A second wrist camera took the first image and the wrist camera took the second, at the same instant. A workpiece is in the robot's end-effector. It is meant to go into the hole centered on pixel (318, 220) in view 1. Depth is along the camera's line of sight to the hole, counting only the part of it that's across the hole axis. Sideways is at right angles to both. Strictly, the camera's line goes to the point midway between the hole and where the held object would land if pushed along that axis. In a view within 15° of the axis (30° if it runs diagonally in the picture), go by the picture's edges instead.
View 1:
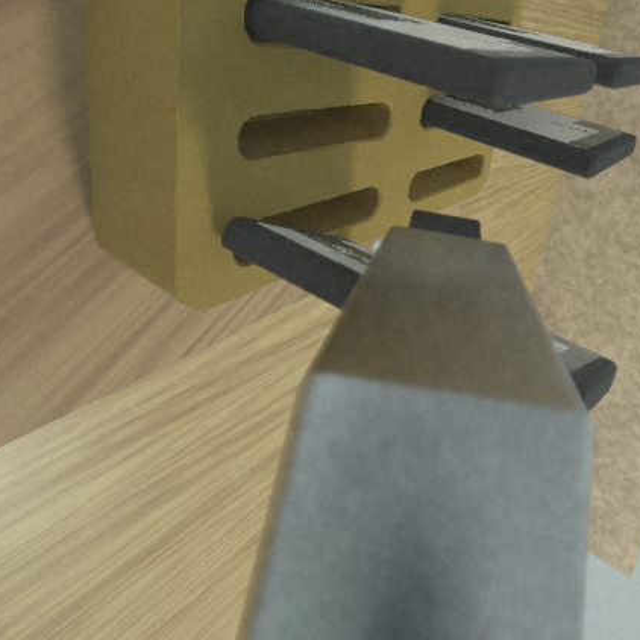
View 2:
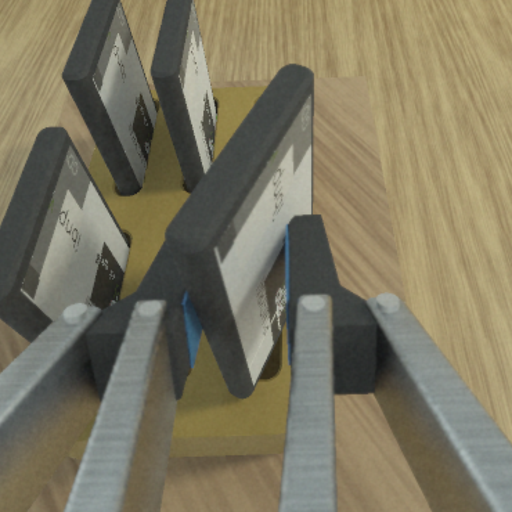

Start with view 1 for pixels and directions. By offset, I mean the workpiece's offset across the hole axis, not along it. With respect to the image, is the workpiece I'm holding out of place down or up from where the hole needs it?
down
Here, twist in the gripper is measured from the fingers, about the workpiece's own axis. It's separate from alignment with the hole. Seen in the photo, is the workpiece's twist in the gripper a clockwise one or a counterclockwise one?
It's a clockwise twist.
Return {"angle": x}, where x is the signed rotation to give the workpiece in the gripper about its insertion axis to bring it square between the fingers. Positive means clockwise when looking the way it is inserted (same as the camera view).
{"angle": -25.7}
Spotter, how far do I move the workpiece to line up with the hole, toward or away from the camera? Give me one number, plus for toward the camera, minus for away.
-6.1 mm
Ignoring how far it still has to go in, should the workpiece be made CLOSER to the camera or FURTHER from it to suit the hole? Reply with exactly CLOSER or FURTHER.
FURTHER
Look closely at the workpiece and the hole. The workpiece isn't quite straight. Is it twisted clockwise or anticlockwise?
clockwise
